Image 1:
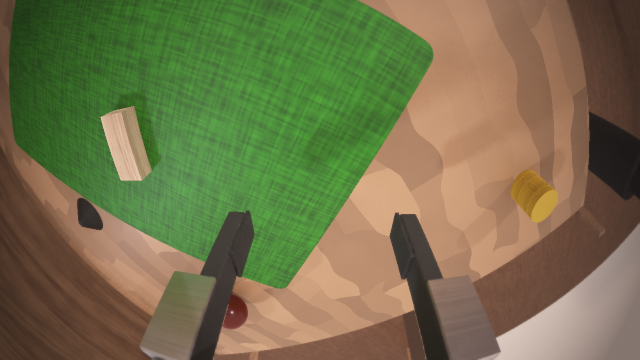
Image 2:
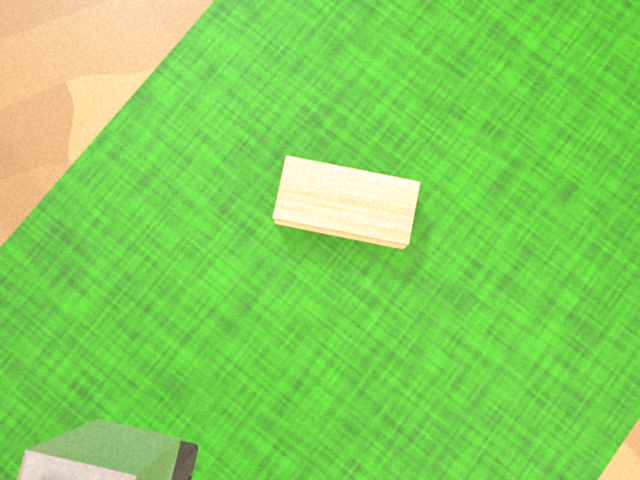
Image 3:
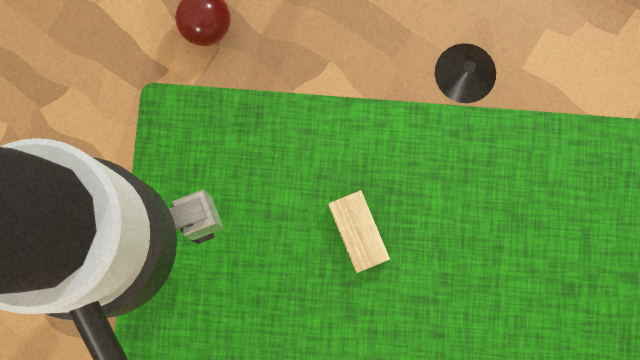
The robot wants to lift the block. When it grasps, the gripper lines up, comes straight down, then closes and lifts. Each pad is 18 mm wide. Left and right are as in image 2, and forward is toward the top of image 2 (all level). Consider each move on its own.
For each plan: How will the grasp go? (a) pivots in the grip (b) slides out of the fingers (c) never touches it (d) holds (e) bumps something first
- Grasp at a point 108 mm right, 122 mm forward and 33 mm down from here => c
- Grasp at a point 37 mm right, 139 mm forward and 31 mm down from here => d
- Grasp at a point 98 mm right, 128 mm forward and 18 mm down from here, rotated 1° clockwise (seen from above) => c
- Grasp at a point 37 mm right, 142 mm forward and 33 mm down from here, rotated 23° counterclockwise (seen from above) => b
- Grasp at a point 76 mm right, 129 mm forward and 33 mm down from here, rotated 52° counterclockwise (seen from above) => d
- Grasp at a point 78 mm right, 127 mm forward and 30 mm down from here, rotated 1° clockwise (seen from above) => d
